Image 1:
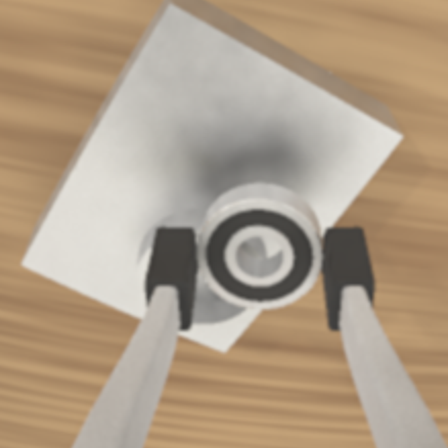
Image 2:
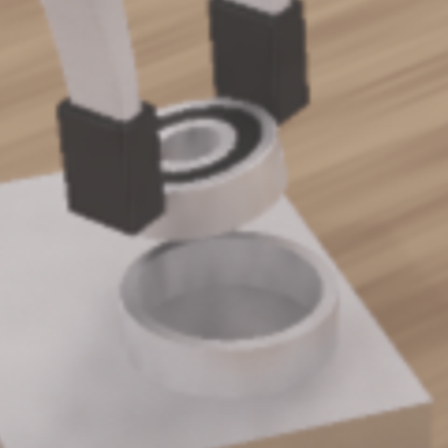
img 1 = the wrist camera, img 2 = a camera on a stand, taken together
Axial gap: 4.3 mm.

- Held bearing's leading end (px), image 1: [261, 238]
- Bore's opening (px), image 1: [202, 283]
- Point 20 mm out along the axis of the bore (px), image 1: [202, 337]
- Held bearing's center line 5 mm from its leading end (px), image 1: [260, 248]
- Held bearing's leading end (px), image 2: [201, 192]
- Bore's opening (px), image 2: [229, 288]
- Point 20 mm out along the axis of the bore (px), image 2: [228, 181]
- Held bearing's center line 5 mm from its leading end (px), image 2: [194, 166]
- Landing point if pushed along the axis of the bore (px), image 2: [201, 214]
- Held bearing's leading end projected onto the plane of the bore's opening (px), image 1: [260, 228]
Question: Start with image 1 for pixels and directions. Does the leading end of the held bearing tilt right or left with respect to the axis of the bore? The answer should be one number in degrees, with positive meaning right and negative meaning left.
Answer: 6.4
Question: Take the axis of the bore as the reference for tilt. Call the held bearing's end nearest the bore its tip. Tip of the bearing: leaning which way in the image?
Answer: Right
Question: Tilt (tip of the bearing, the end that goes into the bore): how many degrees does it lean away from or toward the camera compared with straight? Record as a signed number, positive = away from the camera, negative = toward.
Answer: 9.4°
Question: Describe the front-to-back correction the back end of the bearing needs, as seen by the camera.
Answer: Leaning away from the camera
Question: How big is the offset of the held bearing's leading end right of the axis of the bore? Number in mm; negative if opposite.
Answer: 15.3
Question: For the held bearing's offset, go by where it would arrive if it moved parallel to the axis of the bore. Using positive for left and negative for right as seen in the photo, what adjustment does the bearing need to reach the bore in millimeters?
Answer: +15.3 mm
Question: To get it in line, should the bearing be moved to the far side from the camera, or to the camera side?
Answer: To the far side from the camera, 17.4 mm.
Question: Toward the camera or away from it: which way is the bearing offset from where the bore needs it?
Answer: Toward
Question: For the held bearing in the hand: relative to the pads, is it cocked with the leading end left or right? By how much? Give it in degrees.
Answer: 2.9° right
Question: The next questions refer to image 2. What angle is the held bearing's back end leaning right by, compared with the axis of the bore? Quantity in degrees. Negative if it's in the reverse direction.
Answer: -11.3
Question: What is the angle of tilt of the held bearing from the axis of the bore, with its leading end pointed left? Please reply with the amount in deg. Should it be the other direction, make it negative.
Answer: -11.3
